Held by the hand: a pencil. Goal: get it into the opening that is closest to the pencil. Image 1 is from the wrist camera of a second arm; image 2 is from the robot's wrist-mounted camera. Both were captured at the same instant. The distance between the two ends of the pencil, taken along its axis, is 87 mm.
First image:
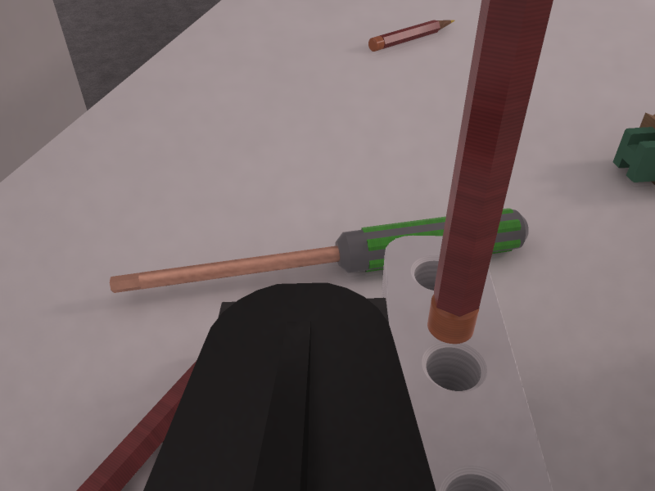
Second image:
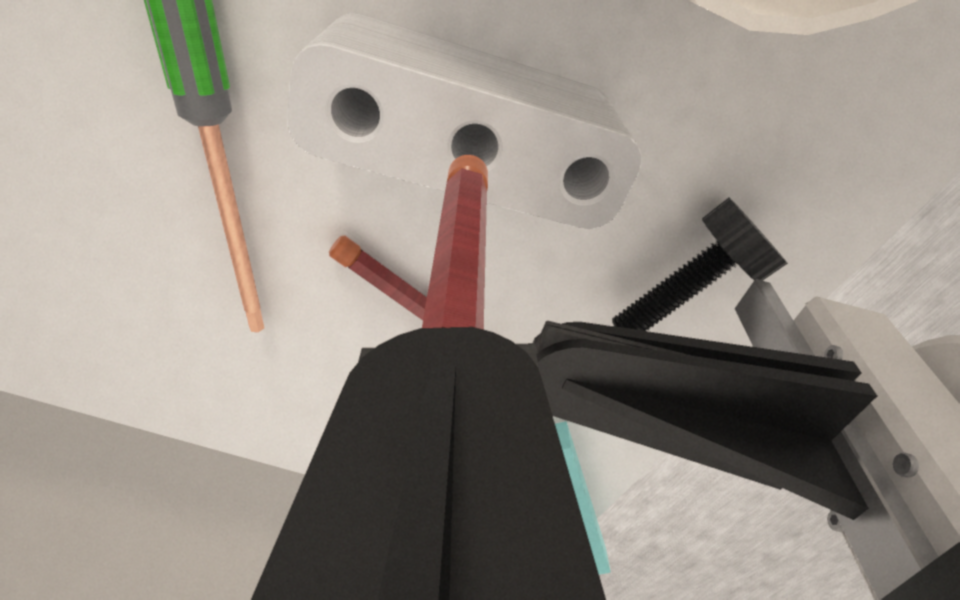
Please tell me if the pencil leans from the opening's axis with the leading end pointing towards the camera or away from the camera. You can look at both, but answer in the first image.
Towards
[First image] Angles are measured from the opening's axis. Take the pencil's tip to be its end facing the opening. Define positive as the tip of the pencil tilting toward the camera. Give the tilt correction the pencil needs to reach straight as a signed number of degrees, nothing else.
-2
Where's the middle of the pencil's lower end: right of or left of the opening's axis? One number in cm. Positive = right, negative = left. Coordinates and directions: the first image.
-0.24
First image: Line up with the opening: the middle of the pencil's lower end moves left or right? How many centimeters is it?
0.24 cm right
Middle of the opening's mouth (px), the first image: [454, 365]
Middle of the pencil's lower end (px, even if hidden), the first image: [449, 330]
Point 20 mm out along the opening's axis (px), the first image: [468, 301]
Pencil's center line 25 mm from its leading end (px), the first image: [469, 234]
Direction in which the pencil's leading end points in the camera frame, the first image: [0.00, 0.79, 0.62]
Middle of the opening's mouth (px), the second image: [474, 148]
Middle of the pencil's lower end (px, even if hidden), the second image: [468, 172]
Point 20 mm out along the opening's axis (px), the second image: [474, 181]
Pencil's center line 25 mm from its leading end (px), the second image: [463, 220]
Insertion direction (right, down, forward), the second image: [0.01, -0.59, 0.80]
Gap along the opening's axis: 1.05 cm
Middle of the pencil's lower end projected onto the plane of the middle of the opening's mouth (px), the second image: [468, 156]
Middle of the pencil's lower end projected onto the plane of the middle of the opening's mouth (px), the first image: [443, 361]
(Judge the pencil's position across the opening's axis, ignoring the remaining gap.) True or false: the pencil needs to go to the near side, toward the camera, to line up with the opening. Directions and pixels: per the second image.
True
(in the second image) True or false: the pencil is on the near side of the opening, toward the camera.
False
